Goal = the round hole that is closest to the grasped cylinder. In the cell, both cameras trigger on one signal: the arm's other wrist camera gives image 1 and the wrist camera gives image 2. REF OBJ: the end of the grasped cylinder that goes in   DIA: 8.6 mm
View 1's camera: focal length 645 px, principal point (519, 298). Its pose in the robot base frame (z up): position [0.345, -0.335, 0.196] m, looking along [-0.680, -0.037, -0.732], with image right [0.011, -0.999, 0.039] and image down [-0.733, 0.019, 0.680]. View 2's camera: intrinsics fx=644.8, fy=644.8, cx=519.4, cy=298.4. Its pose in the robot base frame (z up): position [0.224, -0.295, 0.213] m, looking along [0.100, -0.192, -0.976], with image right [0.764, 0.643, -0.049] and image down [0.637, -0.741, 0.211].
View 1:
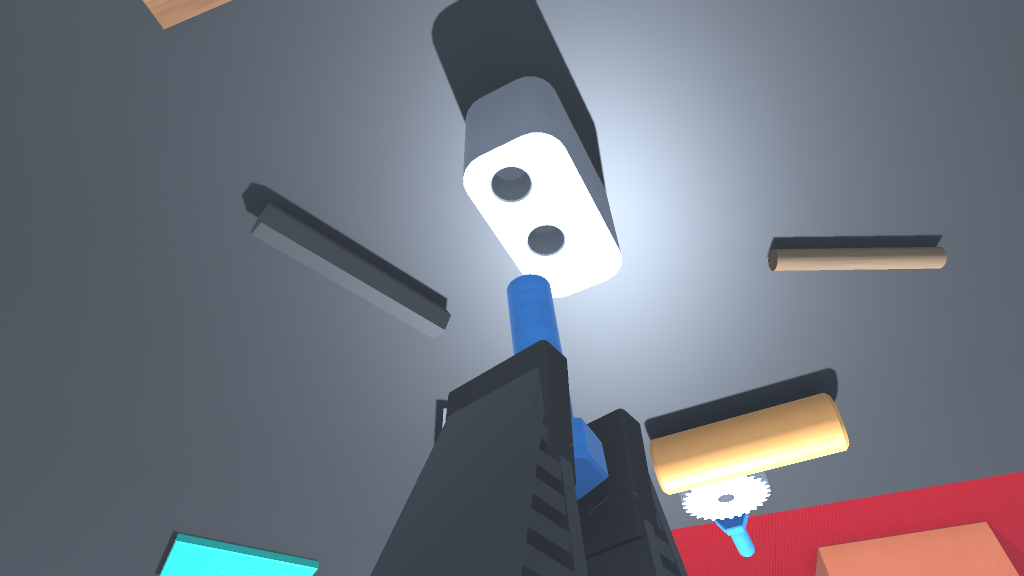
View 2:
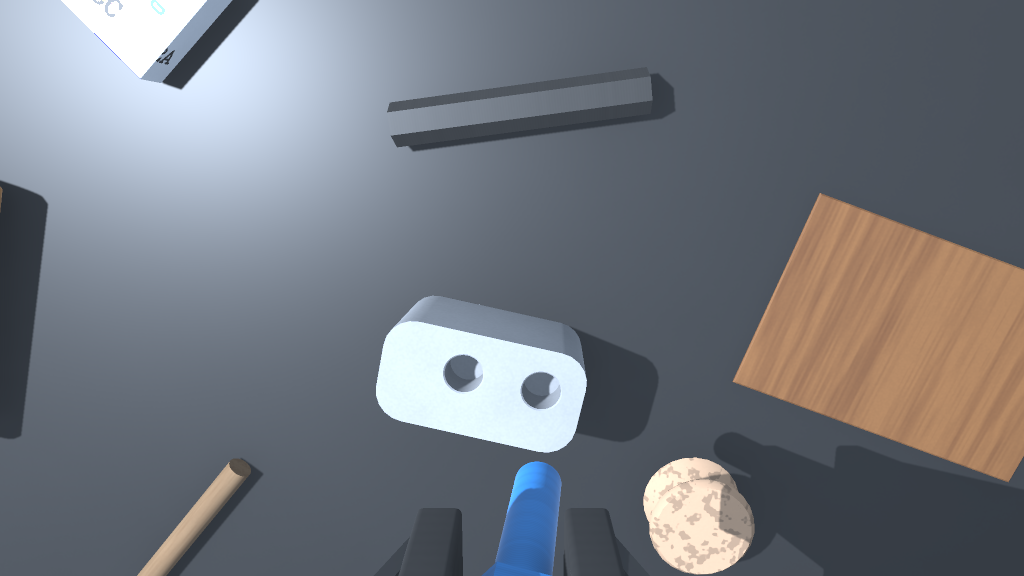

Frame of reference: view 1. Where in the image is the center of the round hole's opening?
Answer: (511, 184)
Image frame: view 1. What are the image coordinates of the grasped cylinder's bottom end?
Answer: (528, 290)
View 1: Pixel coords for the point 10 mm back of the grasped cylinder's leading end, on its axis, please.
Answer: (534, 328)
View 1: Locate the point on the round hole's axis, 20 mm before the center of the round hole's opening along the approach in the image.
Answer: (513, 234)
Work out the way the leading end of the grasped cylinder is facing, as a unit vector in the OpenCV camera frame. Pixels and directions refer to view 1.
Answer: [-0.09, -0.71, 0.70]
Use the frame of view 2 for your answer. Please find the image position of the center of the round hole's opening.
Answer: (541, 391)
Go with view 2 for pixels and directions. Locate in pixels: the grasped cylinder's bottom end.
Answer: (538, 482)
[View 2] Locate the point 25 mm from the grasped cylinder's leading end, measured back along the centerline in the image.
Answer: (523, 567)
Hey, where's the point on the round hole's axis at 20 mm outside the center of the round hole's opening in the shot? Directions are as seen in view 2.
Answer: (539, 423)
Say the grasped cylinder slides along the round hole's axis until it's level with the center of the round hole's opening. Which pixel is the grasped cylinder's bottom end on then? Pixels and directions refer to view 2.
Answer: (541, 402)
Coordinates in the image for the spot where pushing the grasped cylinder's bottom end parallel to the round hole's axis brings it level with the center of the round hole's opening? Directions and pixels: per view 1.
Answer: (520, 177)
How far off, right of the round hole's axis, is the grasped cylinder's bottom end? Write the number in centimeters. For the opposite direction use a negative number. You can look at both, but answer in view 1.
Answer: 0.23
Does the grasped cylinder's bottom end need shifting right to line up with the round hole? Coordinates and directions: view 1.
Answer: No
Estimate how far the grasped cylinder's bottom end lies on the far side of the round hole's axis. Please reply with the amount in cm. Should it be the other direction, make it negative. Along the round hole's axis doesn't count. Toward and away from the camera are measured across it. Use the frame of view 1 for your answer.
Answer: -0.18
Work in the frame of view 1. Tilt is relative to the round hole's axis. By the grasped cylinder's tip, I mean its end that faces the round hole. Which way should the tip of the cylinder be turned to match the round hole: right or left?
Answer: Right
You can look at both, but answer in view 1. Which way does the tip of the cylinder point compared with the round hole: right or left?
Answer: Left
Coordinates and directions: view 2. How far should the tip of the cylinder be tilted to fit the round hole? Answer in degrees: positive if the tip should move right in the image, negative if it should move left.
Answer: -4°
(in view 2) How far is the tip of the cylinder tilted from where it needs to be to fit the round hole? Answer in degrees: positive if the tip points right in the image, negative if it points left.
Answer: +4°
